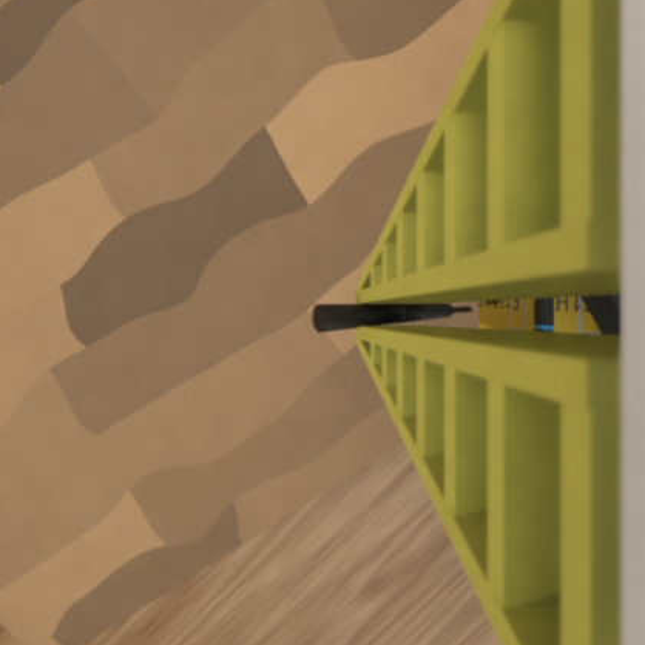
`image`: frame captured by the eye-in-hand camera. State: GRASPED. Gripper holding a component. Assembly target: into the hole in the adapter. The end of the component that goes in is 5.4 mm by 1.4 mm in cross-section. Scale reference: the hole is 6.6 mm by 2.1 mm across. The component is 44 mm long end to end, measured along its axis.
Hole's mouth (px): [491, 300]
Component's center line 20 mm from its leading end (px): [403, 313]
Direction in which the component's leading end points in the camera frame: [0.92, -0.06, 0.38]
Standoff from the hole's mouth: 6 mm
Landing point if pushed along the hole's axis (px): [486, 309]

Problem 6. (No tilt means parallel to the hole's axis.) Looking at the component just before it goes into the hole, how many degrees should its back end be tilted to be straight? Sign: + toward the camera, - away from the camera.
-10°

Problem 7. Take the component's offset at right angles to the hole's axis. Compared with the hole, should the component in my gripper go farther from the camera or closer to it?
It should go closer to the camera.

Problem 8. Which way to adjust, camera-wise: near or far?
Near.

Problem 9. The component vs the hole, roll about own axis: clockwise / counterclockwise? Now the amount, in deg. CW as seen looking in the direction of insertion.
Can't tell exactly from this view: somewhere between 16 degrees clockwise and 17 degrees counterclockwise. I'd look again from closer, or from another side.
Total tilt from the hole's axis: 11 degrees
